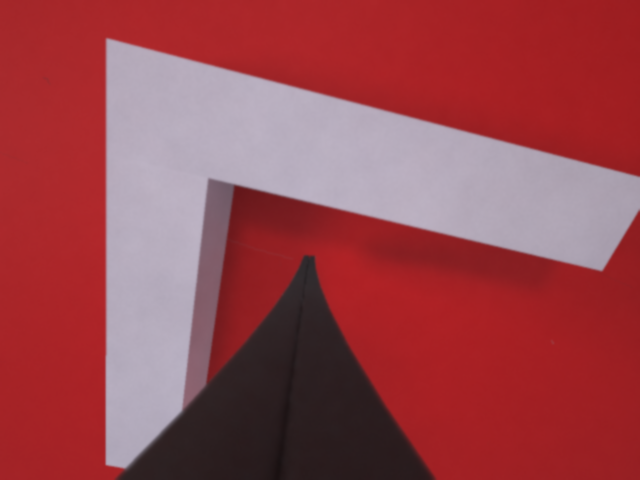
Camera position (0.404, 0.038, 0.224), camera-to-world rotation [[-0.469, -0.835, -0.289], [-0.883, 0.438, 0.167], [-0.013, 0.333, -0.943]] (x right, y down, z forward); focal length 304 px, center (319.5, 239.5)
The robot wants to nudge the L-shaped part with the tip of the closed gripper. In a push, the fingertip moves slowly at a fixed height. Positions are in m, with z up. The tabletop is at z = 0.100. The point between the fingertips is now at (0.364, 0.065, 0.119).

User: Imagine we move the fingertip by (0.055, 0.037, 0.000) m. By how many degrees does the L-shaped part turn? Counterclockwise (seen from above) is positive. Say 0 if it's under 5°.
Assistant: 0
